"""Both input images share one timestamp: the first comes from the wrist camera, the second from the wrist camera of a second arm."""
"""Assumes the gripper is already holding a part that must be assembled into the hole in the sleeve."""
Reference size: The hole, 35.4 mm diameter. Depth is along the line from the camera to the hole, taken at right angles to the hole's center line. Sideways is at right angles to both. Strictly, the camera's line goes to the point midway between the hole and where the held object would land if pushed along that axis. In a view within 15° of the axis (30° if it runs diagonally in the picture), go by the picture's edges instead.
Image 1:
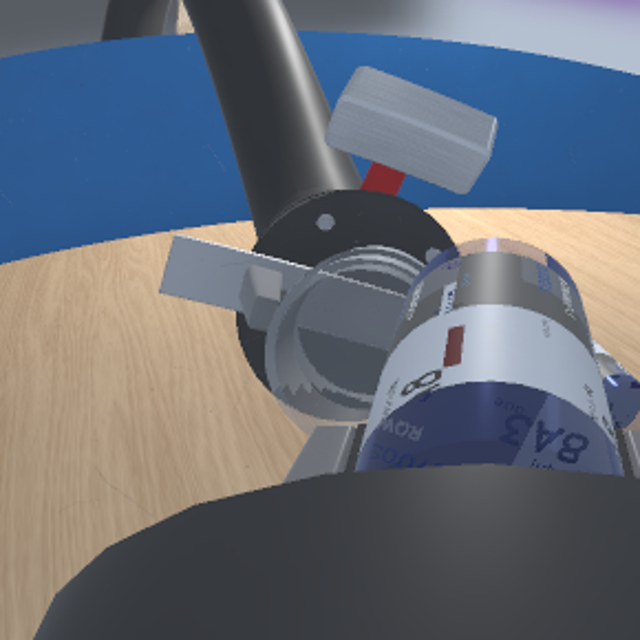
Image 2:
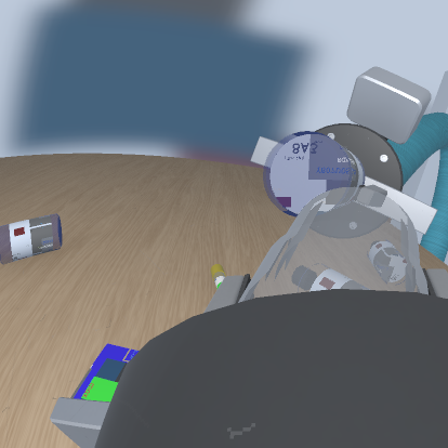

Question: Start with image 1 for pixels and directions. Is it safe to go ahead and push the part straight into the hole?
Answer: Not yet. Swing the part's tail end 8.2° to the right and 17.3° toward the top of the picture, pivoting on its leading end. Shift the part 25.0 mm to the left and 8.5 mm toward the bottom of the picture. Then push it straight in.
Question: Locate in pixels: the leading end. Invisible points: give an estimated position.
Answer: (493,318)
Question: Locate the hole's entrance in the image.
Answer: (360,356)
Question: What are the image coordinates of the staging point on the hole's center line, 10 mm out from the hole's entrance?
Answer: (356,366)
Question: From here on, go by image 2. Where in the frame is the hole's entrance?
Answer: (353,247)
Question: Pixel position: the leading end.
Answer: (302,174)
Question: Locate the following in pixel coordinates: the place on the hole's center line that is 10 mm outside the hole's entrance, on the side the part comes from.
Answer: (357,232)
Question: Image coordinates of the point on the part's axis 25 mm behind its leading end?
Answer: (319,175)
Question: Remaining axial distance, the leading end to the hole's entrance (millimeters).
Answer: 18.7 mm
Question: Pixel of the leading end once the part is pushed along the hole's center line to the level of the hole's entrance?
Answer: (286,193)
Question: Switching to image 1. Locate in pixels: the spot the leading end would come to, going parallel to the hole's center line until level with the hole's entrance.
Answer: (481,306)
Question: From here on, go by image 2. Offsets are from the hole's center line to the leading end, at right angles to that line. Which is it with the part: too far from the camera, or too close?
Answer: Too close to the camera, 7.3 mm.
